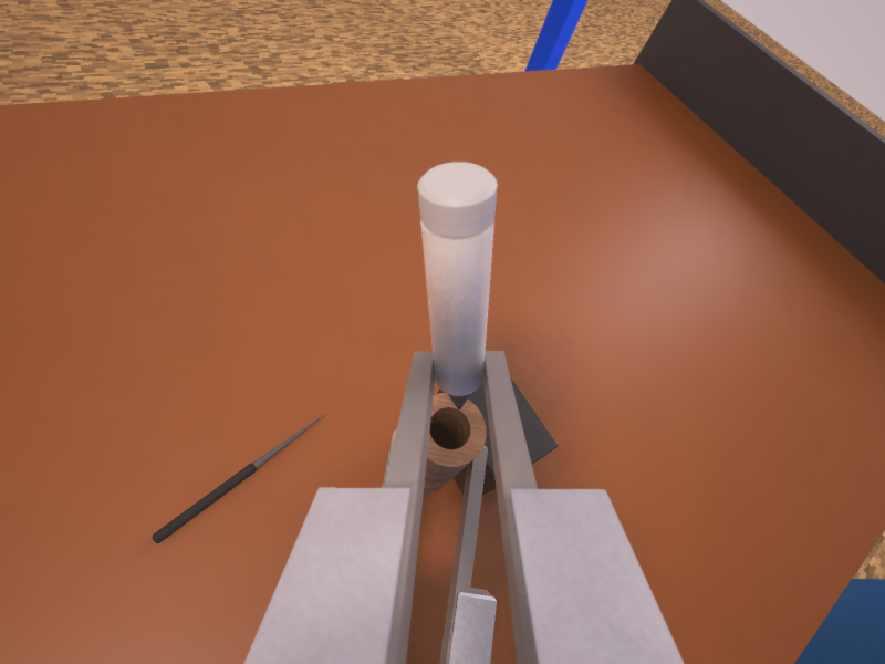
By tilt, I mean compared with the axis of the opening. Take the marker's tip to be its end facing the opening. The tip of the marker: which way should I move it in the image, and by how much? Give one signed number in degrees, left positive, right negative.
14°
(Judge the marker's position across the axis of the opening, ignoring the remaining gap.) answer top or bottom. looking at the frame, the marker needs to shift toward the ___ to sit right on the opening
top
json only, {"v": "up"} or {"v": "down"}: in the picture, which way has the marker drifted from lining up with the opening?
{"v": "down"}
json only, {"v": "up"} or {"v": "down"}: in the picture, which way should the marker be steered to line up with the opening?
{"v": "up"}
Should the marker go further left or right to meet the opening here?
right
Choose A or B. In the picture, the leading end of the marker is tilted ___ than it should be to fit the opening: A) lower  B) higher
A
